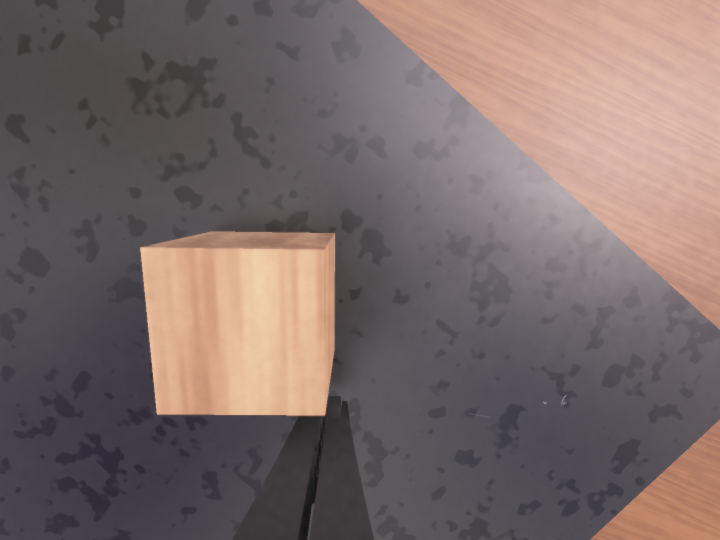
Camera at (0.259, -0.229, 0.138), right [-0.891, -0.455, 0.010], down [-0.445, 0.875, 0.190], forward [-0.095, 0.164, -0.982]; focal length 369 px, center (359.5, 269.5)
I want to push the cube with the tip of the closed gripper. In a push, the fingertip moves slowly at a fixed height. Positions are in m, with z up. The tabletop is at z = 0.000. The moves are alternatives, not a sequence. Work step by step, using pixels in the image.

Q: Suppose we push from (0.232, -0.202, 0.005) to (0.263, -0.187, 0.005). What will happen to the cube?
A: Center of mass: (259, 309)
Path: (385, 296) to (295, 295)
The line of the push goes through the center of mass.
That leaves almost no lever to turn it.
Answer: It slides along with almost no turn.

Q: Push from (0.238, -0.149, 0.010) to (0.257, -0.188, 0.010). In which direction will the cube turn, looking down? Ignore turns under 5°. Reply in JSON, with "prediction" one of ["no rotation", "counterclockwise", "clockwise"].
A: Center of mass: (259, 309)
Path: (309, 413) to (308, 303)
Looking along the push, its line passes 0.014 m right of the center of mass.
Pushing on the right turns it counterclockwise.
Answer: {"prediction": "counterclockwise"}

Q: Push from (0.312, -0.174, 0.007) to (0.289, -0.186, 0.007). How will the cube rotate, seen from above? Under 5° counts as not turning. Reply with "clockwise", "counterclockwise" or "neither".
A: Center of mass: (259, 309)
Path: (154, 268) to (227, 269)
Looking along the push, its line passes 0.010 m left of the center of mass.
Pushing on the left turns it clockwise.
Answer: clockwise
